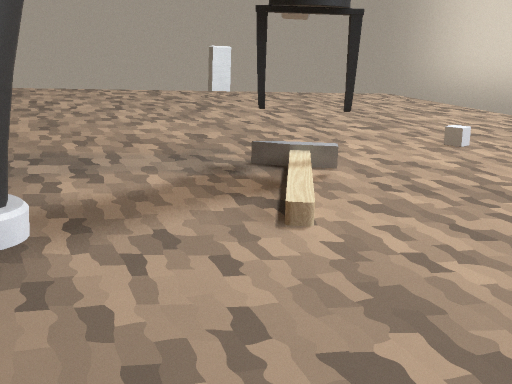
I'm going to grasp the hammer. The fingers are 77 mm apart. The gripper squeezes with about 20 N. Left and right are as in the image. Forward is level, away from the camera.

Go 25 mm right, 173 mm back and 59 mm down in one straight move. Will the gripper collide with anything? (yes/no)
yes
